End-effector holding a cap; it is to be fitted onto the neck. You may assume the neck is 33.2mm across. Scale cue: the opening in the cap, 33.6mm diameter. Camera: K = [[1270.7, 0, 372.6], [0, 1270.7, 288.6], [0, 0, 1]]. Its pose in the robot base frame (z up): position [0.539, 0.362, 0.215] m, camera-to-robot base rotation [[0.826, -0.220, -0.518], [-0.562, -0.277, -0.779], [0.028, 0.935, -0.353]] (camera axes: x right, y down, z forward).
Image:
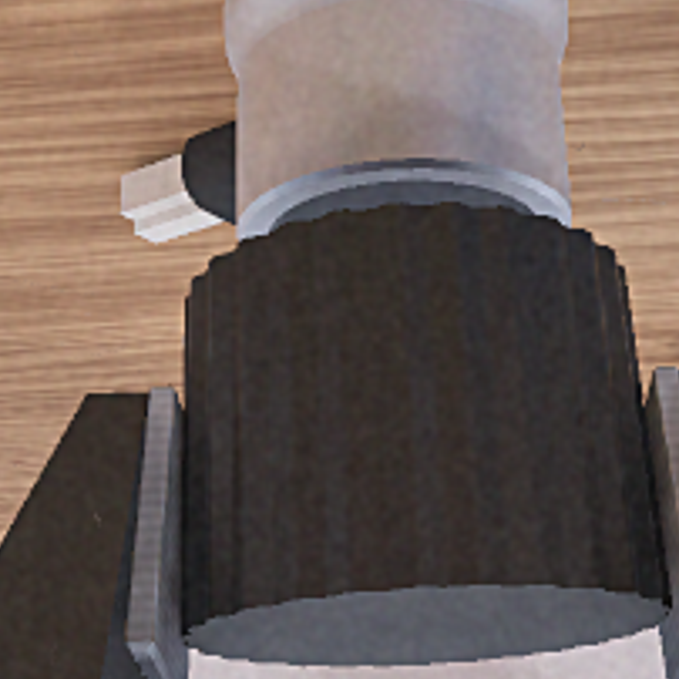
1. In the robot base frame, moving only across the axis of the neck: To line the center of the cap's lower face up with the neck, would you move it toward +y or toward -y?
-y

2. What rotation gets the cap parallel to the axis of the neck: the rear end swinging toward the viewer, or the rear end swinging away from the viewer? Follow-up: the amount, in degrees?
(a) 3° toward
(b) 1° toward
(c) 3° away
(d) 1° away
c

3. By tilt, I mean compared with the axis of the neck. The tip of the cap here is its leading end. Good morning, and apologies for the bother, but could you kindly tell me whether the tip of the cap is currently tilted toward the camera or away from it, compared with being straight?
Away

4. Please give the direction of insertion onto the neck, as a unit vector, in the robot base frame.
[0.00, 0.00, -1.00]

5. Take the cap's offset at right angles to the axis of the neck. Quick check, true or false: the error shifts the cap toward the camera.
True

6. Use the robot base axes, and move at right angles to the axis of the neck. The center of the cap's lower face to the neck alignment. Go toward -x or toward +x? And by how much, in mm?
-x, 4.5 mm

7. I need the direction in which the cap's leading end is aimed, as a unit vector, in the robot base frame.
[-0.05, -0.04, -1.00]

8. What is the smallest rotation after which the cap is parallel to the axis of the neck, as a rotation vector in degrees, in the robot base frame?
[2, -3, 0]

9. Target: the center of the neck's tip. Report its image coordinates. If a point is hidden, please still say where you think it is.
(404, 239)

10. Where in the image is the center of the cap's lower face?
(405, 304)

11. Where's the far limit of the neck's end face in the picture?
(406, 295)

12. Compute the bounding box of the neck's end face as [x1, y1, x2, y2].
[243, 169, 565, 295]

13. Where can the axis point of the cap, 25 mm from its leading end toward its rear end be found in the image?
(423, 583)

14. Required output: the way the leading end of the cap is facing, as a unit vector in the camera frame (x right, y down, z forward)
[-0.05, -0.91, 0.40]

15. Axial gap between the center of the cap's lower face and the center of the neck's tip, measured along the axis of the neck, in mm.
10.0 mm

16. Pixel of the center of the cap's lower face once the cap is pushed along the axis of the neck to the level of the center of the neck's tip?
(401, 203)

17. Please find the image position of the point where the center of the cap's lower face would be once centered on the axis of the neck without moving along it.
(408, 334)
